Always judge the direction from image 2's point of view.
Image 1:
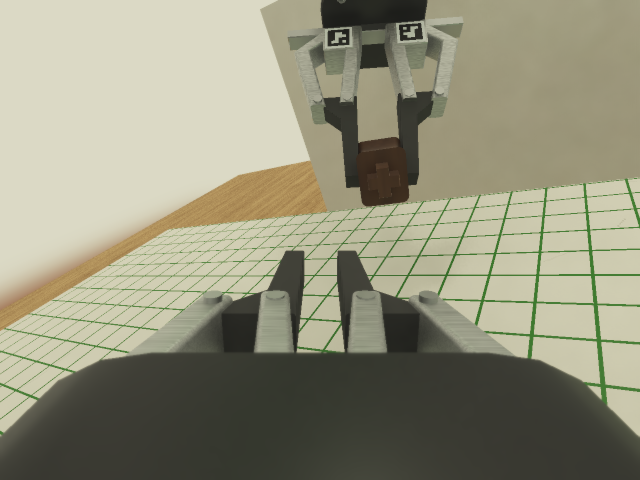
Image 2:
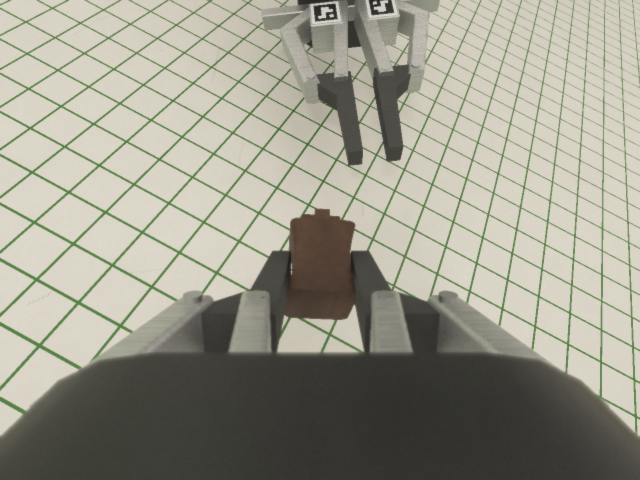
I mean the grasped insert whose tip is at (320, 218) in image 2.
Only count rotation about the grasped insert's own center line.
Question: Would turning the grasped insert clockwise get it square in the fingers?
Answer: No
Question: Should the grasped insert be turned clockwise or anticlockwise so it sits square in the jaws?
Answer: Anticlockwise
